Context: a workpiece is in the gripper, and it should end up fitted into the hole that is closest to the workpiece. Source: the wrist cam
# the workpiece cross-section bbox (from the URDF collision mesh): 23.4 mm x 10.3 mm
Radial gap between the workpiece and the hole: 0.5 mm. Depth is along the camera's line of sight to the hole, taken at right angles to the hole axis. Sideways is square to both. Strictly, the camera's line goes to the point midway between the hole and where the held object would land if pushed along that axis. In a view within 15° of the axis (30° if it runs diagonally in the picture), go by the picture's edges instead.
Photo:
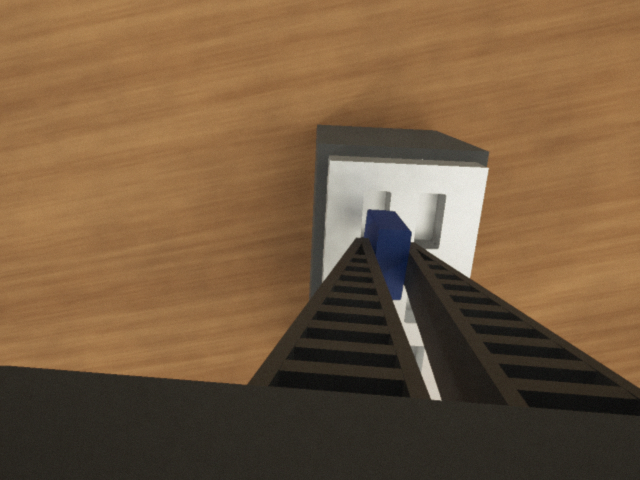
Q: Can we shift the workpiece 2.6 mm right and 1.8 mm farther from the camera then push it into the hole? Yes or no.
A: No. Swing the workpiece's back end 2.6° left, pivoting on its leading end. Turn it 2.3° counterclockwise, as seen from its back end. Then make that move, and guide it straight in.

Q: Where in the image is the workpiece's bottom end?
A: [377, 241]

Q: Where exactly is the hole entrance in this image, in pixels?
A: [375, 219]

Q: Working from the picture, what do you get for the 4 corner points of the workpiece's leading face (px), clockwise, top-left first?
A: [367, 208], [396, 210], [387, 272], [359, 271]

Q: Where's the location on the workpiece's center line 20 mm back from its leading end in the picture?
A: [389, 263]

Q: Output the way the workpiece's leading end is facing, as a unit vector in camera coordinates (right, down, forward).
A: [-0.06, -0.33, 0.94]

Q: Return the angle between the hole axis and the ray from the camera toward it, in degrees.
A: 18.2°

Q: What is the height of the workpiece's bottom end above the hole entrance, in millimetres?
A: 29.6 mm

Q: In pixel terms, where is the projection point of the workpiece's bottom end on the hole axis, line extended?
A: [386, 243]

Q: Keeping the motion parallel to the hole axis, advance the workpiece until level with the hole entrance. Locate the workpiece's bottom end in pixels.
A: [368, 218]
